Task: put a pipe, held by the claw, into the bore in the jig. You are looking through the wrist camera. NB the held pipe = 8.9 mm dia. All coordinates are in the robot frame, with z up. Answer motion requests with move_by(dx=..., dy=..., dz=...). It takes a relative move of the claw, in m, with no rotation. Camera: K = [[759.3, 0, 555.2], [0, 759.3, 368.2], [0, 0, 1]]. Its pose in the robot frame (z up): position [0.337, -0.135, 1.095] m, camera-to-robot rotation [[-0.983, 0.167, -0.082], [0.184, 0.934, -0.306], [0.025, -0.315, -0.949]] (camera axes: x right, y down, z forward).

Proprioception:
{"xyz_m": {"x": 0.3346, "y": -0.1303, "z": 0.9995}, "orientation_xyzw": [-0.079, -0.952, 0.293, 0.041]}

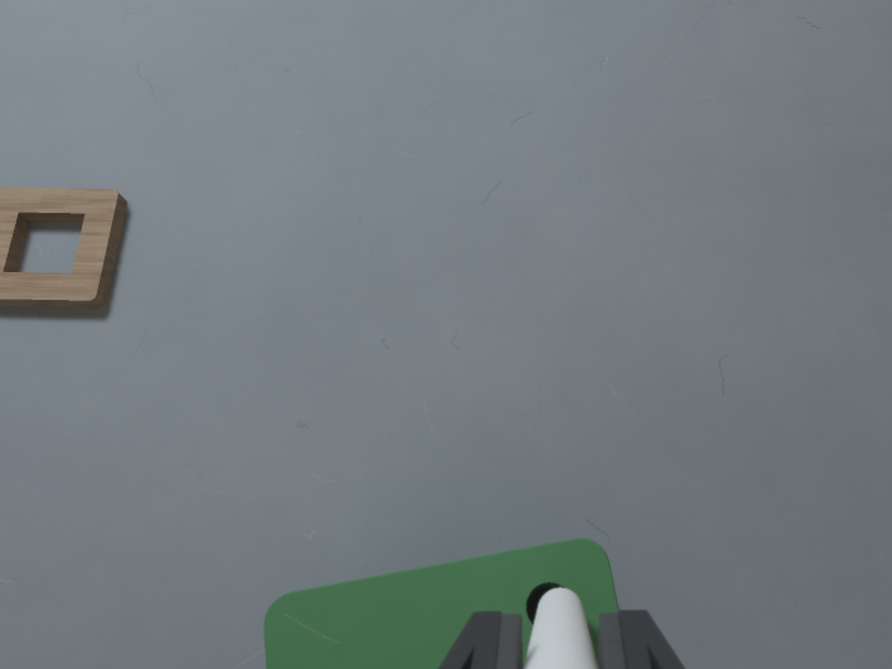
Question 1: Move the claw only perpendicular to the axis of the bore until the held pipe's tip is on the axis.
move_by(dx=0.0018, dy=-0.0013, dz=0.0000)

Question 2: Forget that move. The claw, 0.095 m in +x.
move_by(dx=0.0950, dy=0.0000, dz=0.0000)
